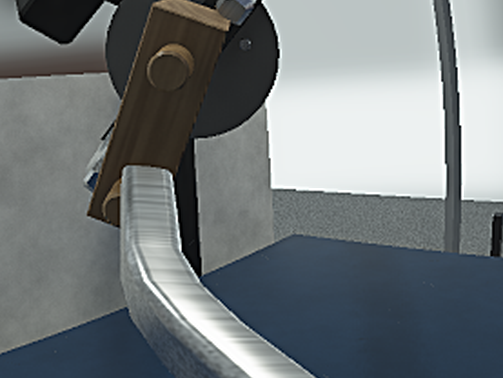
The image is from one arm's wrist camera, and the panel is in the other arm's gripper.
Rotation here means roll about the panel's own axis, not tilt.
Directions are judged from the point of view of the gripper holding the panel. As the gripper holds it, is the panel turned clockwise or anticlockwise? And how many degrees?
clockwise, 18 degrees

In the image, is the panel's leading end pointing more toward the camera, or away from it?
toward

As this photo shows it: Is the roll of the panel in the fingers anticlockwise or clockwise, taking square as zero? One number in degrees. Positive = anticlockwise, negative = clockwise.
18

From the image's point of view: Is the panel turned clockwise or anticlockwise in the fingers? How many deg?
anticlockwise, 18 degrees
